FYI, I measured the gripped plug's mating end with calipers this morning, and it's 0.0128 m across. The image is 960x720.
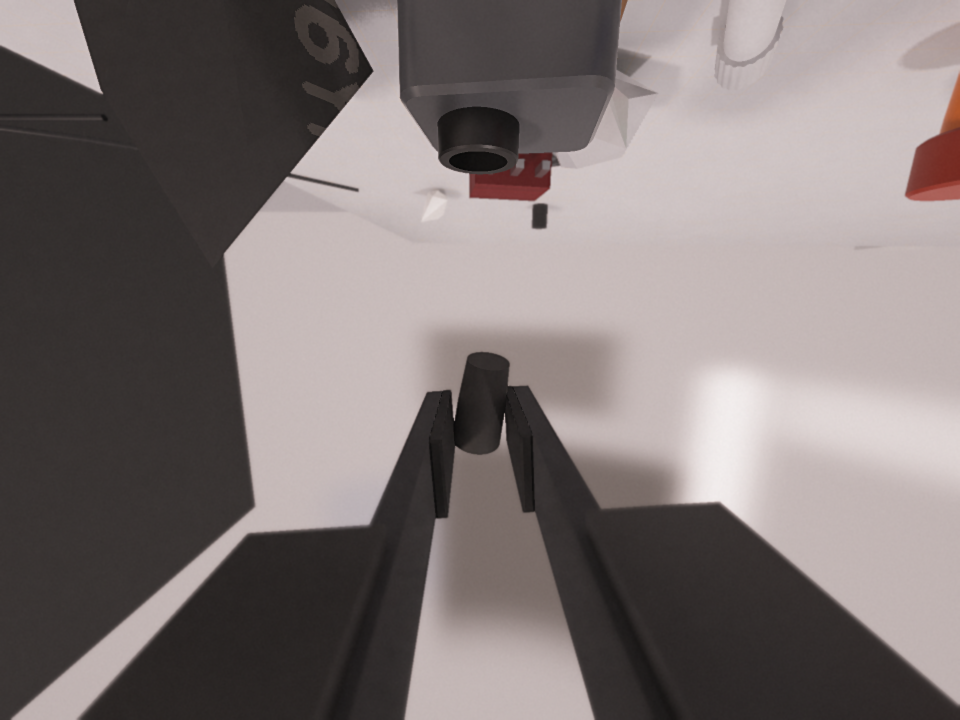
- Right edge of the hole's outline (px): (507, 162)
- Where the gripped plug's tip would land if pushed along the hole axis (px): (492, 161)
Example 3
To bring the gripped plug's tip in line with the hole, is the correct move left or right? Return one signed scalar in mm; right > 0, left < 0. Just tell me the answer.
-3.2
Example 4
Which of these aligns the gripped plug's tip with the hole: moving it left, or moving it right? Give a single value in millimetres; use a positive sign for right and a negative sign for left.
-3.2
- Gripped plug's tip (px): (488, 360)
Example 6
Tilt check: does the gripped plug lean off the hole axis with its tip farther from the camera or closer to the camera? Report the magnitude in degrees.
Closer, 13 deg
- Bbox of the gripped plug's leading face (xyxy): [466, 351, 509, 370]
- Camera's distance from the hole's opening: 9.2 cm
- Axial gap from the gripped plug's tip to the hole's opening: 45.7 mm
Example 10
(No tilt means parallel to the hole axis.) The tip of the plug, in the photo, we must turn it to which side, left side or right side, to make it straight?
left
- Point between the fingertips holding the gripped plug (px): (479, 415)
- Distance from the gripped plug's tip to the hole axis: 3.4 mm
